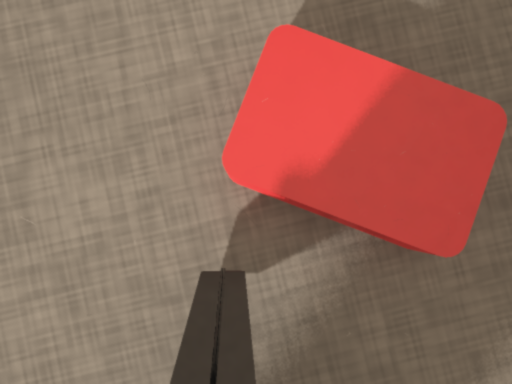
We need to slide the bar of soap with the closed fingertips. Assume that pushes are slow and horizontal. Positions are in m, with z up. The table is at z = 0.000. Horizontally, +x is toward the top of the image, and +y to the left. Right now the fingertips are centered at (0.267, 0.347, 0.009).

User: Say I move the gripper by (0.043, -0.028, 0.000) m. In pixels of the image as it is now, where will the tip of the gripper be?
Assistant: (297, 168)

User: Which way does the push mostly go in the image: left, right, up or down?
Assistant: up

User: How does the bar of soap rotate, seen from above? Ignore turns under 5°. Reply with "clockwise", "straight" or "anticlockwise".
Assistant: clockwise

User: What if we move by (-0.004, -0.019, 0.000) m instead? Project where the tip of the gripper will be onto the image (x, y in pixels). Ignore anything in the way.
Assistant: (276, 292)

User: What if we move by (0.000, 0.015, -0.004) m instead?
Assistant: (186, 279)

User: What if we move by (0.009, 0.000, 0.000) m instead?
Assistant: (224, 257)
